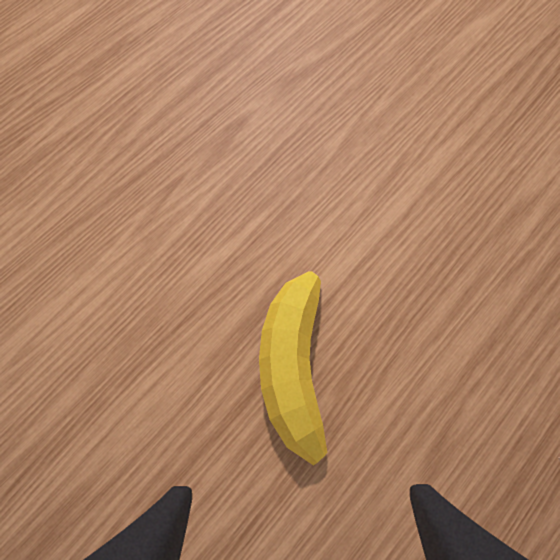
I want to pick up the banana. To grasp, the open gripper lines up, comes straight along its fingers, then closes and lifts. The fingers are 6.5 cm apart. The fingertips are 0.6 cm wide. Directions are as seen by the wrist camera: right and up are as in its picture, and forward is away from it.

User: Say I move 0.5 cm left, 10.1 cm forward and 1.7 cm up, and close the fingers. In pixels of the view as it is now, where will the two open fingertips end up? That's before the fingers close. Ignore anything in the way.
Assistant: (219, 369) and (342, 367)

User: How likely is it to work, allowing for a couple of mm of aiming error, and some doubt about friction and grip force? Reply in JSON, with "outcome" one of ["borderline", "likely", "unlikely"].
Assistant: {"outcome": "likely"}

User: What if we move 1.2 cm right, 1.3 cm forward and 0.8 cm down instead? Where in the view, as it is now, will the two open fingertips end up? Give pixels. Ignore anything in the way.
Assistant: (237, 497) and (435, 496)

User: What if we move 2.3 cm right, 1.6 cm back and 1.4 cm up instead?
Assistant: (266, 471) and (515, 469)

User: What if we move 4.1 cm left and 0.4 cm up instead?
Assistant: (55, 478) and (270, 476)
